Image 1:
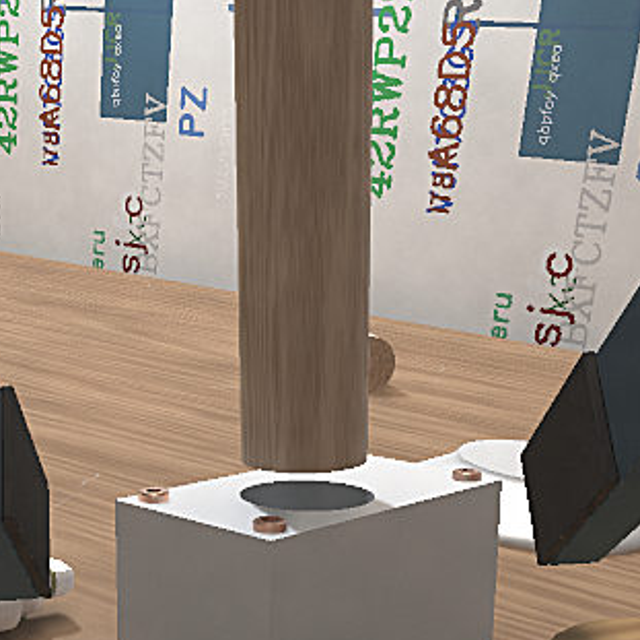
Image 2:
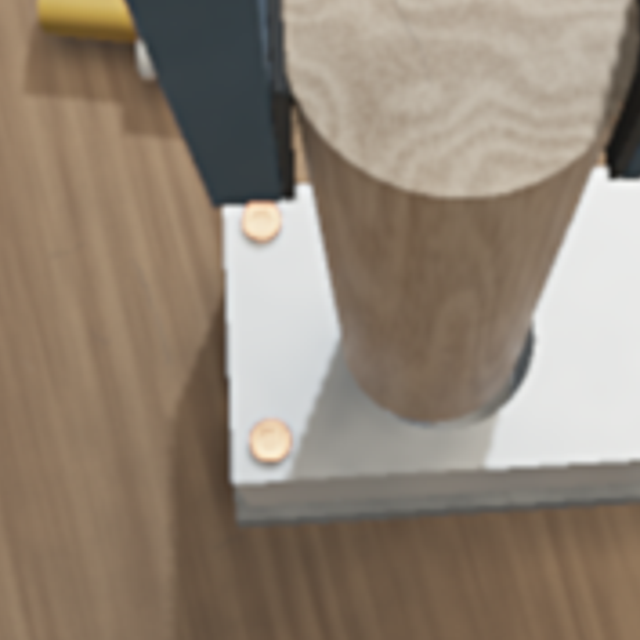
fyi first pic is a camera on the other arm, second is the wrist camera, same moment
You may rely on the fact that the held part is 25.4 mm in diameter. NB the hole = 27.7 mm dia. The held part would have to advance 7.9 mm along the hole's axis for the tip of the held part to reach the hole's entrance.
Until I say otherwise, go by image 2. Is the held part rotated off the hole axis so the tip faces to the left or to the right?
right
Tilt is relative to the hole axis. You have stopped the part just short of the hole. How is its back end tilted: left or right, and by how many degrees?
Left, 2°
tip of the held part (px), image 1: [304, 458]
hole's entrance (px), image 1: [306, 494]
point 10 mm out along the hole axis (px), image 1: [307, 446]
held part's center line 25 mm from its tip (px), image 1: [303, 333]
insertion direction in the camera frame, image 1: [0.00, 0.97, 0.25]
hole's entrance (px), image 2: [441, 334]
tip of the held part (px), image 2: [430, 331]
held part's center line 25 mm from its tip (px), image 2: [433, 296]
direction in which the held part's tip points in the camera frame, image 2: [0.02, 0.31, 0.95]
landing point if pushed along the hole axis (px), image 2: [427, 341]
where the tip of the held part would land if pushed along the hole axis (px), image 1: [303, 497]
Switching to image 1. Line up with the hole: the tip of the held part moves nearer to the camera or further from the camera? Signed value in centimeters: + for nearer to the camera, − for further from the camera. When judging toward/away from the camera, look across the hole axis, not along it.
-0.23
